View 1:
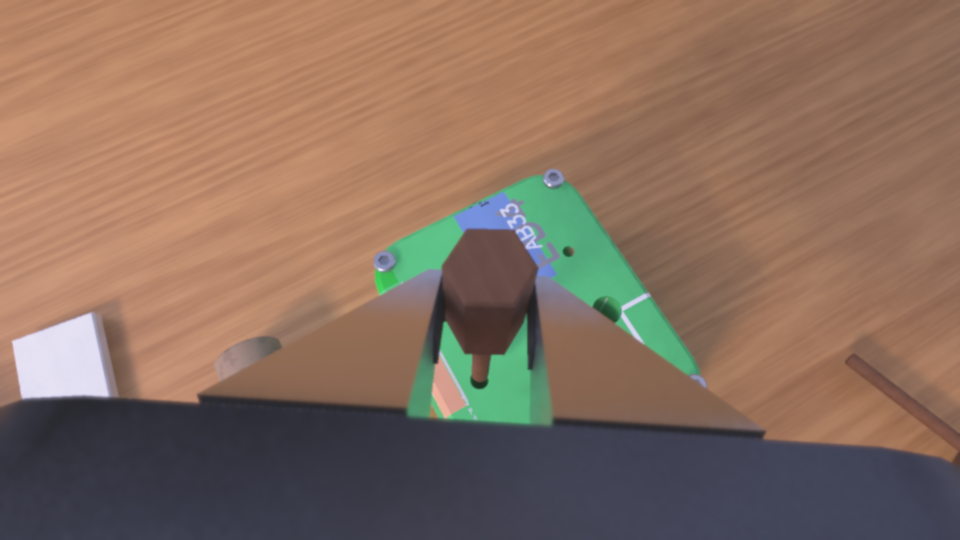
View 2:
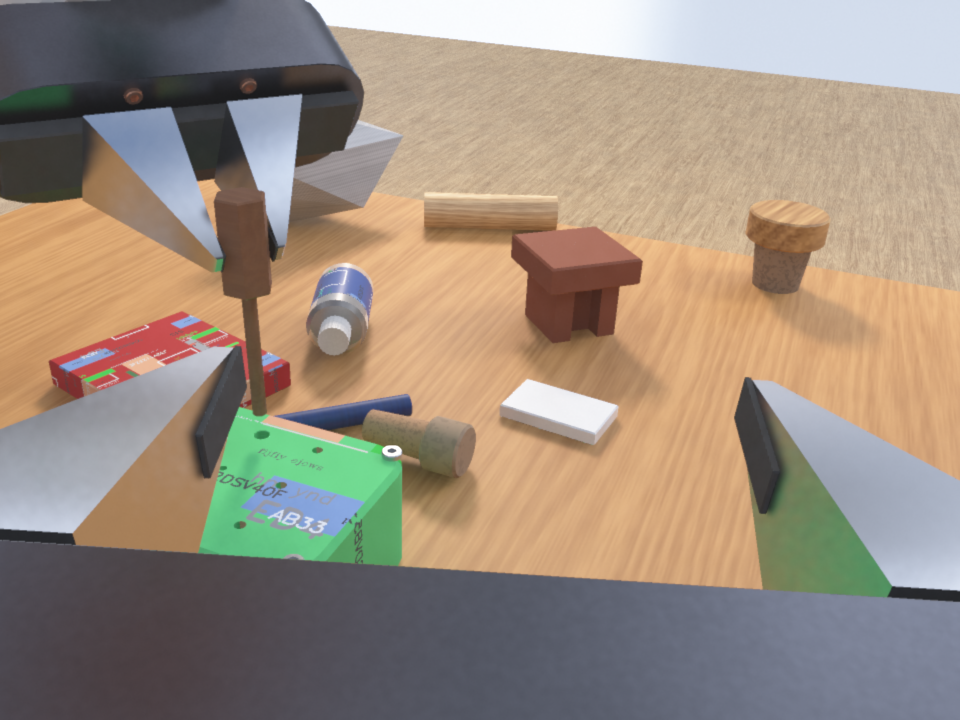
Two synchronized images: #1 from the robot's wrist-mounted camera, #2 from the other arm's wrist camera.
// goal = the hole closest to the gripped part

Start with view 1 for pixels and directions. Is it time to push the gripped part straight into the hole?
Yes. It's lined up and straight, so guide it straight in.
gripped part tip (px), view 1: (479, 373)
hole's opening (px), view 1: (479, 379)
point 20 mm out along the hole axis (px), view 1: (480, 361)
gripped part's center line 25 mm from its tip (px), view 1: (482, 347)
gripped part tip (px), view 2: (259, 413)
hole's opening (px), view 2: (261, 434)
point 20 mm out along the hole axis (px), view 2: (257, 380)
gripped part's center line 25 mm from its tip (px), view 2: (253, 343)
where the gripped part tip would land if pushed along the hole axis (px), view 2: (261, 434)
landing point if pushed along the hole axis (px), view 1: (479, 380)
